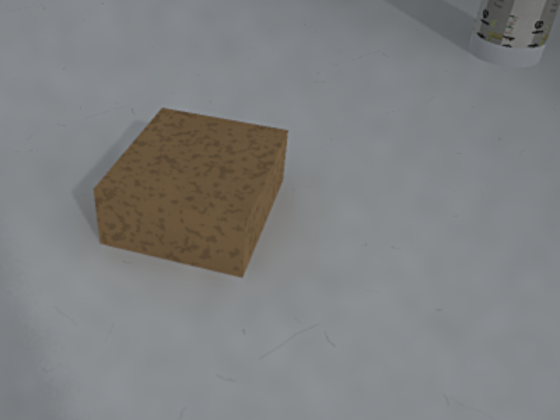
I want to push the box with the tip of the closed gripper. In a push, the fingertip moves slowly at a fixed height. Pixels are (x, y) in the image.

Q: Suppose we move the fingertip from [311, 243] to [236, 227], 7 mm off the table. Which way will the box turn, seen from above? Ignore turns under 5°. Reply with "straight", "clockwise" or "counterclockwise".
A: clockwise
